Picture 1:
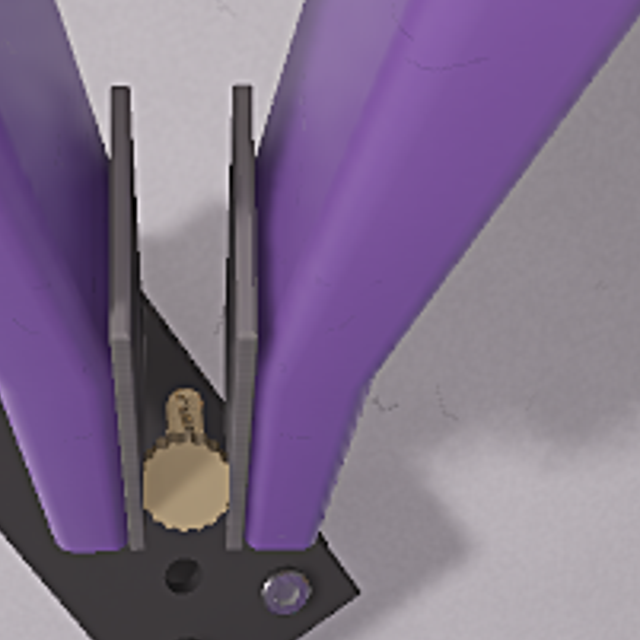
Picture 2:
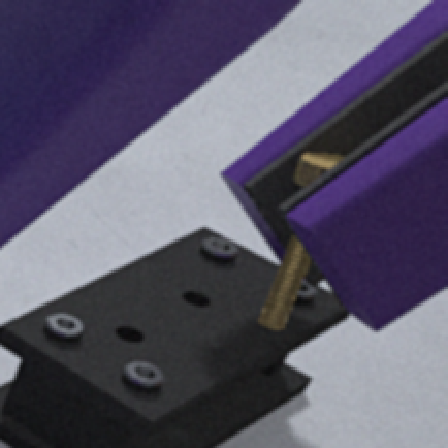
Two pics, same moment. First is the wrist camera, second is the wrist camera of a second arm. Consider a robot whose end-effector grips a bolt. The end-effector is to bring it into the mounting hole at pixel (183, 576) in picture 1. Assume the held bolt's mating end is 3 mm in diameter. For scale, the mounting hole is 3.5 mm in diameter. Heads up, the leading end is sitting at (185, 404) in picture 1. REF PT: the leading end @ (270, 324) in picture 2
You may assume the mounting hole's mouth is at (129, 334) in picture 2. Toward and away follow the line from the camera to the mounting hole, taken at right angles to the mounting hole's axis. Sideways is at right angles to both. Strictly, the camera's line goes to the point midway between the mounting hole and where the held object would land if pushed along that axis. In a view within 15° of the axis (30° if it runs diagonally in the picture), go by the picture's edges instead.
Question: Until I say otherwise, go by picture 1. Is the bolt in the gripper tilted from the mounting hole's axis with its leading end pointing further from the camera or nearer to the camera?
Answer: Further

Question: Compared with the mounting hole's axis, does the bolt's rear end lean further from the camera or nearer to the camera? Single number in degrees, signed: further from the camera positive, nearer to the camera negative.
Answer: -6
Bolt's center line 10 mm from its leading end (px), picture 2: (302, 245)

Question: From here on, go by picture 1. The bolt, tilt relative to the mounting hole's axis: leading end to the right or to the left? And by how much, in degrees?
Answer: 10 degrees right

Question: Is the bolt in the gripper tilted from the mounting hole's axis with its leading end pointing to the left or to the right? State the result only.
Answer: Right
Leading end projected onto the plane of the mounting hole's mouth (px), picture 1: (180, 397)
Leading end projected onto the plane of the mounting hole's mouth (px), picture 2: (263, 337)

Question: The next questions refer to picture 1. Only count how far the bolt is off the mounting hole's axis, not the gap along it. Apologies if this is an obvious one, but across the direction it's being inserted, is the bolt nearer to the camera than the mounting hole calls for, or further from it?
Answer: nearer

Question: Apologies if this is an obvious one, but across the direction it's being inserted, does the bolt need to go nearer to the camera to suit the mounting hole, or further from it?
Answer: further
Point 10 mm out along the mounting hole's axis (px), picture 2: (161, 264)
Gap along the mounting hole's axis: 1.8 mm

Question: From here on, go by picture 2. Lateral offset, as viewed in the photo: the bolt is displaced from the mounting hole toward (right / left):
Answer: Right

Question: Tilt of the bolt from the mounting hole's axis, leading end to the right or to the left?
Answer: Right
